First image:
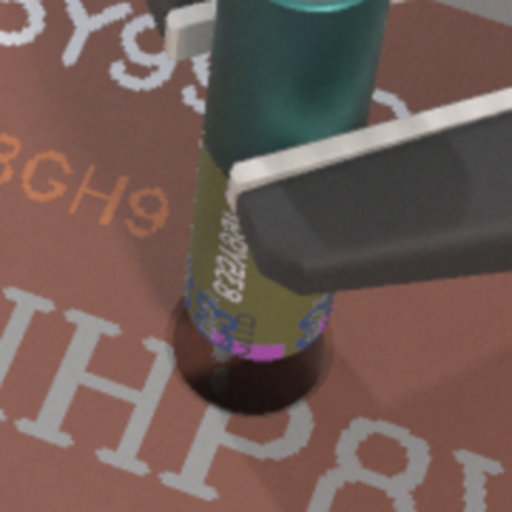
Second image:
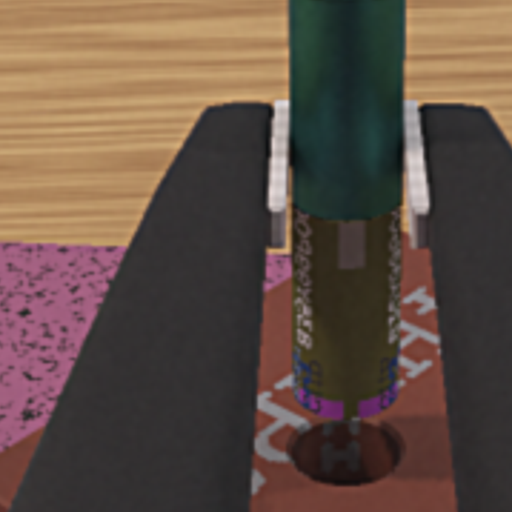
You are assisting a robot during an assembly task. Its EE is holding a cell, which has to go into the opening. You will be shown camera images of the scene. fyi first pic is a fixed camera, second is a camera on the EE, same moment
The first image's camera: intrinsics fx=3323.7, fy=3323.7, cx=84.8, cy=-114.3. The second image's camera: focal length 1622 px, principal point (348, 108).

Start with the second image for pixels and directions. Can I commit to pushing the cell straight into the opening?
Yes. It's lined up and straight, so slide it straight in.
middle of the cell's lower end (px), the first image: (258, 295)
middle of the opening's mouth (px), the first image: (249, 342)
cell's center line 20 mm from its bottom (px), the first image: (281, 146)
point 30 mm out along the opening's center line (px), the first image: (286, 118)
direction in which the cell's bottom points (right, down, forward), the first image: [-0.03, 0.59, 0.81]
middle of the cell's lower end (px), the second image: (345, 391)
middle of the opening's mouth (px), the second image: (346, 448)
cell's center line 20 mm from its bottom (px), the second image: (346, 212)
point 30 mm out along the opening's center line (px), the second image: (348, 184)
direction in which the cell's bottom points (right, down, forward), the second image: [0.00, 0.91, 0.42]
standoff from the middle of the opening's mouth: 7 mm
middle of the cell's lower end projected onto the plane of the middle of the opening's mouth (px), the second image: (345, 448)
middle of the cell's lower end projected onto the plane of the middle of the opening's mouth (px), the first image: (250, 343)
